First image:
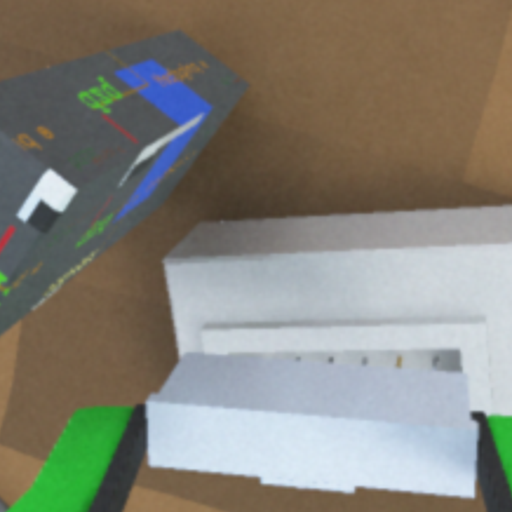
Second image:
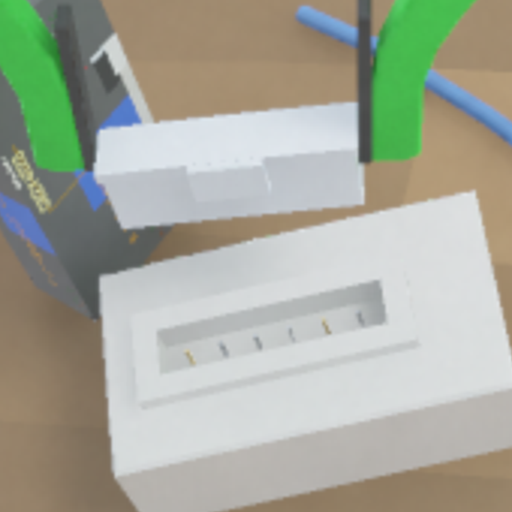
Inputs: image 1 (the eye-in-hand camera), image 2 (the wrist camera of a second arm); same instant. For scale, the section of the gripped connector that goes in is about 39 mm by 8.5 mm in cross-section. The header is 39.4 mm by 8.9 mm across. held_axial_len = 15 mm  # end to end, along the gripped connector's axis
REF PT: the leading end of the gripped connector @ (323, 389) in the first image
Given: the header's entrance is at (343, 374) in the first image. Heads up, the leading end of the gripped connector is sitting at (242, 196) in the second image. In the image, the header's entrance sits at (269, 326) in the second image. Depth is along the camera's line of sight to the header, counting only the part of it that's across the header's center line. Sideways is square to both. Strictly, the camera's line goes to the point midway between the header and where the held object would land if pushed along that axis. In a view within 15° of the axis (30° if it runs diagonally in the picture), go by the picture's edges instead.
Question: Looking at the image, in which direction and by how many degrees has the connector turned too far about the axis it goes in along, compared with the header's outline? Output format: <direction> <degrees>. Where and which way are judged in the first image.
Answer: clockwise 7
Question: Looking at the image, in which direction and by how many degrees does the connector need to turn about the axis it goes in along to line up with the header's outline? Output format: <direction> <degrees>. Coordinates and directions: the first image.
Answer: counterclockwise 7
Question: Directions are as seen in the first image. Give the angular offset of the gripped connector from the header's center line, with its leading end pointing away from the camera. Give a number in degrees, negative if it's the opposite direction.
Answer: 2
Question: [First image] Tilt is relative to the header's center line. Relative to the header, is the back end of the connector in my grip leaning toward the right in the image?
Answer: Yes
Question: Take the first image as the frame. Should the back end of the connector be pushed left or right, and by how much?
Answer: Left, 2°
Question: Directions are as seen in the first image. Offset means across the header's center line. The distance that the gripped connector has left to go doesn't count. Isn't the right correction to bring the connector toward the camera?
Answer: No
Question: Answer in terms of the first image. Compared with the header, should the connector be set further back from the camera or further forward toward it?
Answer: Further back
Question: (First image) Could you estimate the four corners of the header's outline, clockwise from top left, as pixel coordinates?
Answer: (227, 352), (460, 348), (464, 398), (234, 399)
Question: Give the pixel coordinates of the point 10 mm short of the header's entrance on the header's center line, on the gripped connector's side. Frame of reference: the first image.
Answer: (333, 405)
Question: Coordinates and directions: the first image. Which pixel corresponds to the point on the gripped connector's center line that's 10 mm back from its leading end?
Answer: (312, 427)
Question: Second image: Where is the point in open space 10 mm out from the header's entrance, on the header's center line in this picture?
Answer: (256, 295)
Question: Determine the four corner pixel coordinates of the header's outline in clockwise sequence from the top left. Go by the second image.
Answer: (155, 330), (380, 279), (388, 323), (160, 374)
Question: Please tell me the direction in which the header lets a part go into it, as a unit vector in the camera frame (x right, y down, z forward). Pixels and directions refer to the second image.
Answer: [0.04, 0.46, 0.89]
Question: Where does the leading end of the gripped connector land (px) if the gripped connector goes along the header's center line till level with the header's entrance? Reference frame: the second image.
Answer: (274, 274)
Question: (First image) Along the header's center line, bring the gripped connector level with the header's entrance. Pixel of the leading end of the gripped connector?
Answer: (348, 319)
